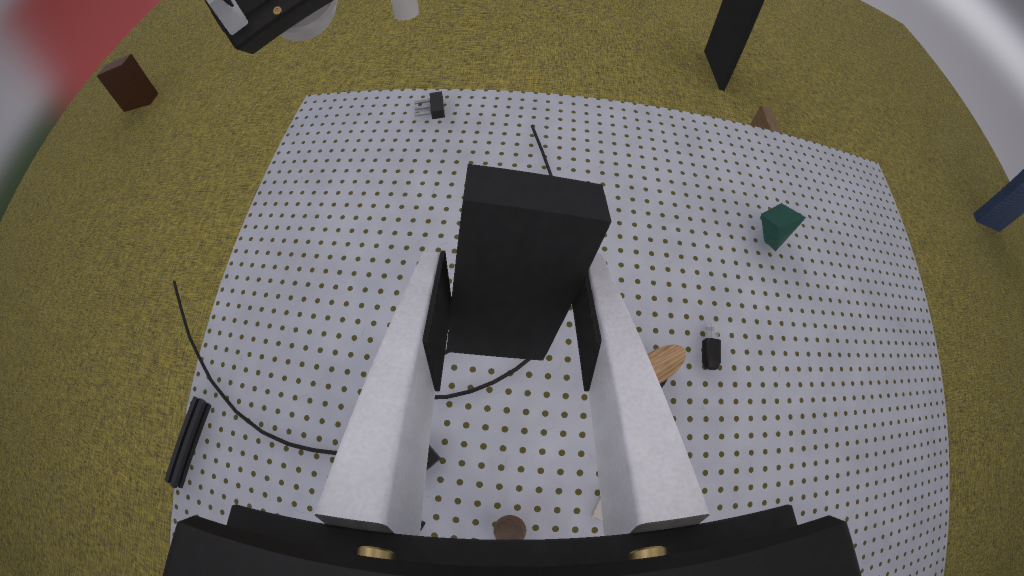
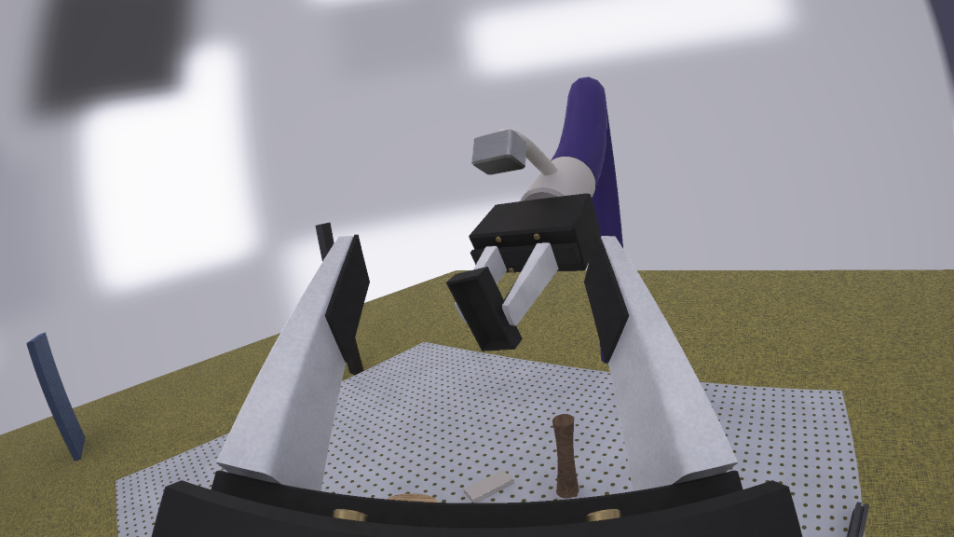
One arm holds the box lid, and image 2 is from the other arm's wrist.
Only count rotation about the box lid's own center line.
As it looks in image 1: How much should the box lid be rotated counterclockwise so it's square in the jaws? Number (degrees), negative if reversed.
10.2
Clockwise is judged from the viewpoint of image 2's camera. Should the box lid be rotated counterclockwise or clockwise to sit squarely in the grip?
clockwise
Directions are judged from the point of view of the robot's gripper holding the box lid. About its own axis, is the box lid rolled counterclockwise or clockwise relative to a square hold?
clockwise
